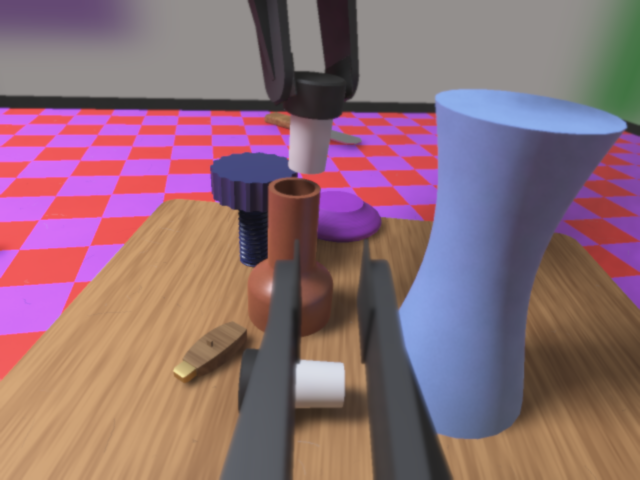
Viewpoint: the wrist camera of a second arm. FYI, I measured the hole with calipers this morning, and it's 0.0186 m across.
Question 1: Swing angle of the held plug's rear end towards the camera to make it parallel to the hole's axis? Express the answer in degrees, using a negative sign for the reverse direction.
0

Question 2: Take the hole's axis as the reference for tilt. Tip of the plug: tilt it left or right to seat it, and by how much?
Right by 2°

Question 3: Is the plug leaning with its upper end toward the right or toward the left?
Its upper end is leaning toward the right.
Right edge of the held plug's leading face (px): x=325, y=169
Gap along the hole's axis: 7.2 mm
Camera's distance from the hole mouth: 19.6 cm
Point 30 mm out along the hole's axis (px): x=297, y=120
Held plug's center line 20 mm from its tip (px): x=311, y=123

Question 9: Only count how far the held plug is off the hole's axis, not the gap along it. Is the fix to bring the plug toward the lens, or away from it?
Toward the lens, 6.9 mm.
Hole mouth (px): x=294, y=187
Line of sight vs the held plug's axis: 69°
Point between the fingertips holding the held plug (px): x=313, y=100
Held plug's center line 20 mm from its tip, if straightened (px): x=309, y=123
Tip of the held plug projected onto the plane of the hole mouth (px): x=306, y=182
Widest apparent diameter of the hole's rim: 41 px
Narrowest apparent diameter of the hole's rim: 16 px

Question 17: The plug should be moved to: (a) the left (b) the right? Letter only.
a

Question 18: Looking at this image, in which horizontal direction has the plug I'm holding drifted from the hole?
To the right.
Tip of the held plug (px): x=306, y=167
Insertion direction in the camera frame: [-0.07, 0.86, 0.50]
